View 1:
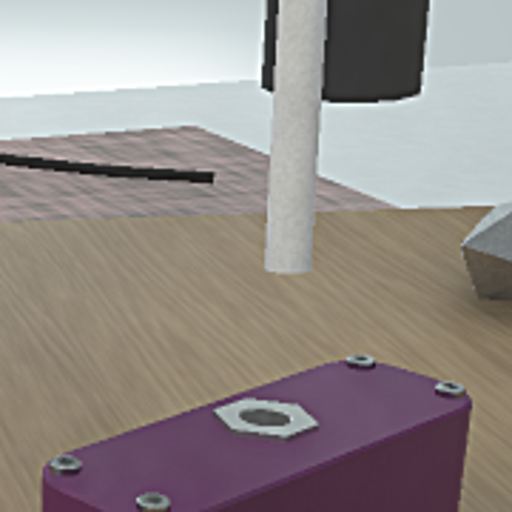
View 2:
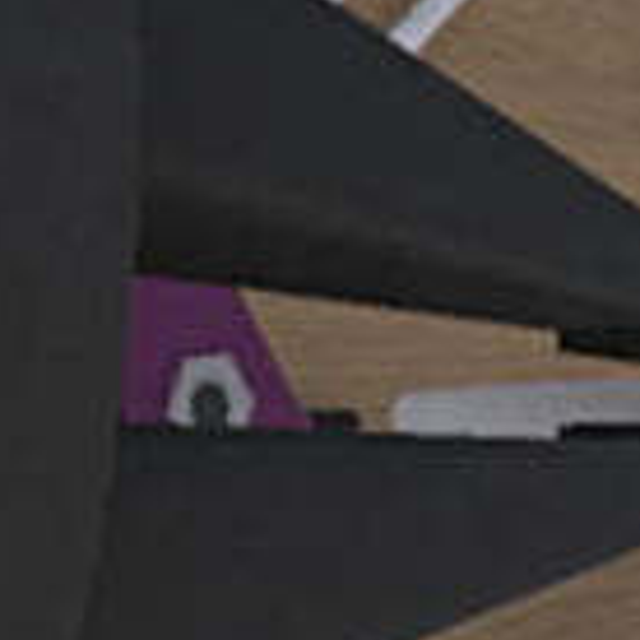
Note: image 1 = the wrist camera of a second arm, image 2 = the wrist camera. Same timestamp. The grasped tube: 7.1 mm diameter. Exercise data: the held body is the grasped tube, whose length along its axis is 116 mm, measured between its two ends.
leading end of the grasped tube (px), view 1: (287, 269)
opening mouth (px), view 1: (265, 416)
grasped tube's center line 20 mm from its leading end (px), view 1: (294, 141)
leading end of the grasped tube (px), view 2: (410, 416)
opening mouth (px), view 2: (212, 406)
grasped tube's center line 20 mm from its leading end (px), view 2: (508, 411)
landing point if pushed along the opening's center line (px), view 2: (273, 422)
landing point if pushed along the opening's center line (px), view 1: (272, 446)

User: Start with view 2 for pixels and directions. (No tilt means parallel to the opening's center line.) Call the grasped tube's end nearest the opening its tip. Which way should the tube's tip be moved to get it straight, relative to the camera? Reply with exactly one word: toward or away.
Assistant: toward

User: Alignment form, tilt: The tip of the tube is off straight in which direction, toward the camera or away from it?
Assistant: The tip is off straight by 5° away from the camera.

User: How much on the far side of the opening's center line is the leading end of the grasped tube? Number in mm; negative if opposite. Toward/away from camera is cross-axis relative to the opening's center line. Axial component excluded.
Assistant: +12.7

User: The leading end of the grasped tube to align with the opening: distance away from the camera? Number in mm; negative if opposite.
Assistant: -12.7

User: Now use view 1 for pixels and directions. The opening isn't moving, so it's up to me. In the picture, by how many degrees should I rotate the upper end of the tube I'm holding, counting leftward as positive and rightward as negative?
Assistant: -2°
